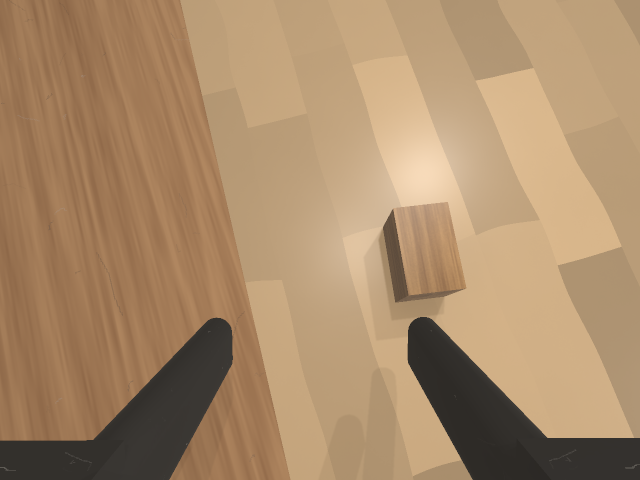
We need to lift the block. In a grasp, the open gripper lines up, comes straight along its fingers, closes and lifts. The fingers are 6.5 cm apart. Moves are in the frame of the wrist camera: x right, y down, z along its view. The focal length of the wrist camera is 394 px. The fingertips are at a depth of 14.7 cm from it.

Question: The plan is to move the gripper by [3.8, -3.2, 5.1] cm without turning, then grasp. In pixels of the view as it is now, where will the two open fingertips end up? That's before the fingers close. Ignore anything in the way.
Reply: [330, 253] and [459, 252]

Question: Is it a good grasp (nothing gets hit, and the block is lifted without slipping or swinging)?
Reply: Yes
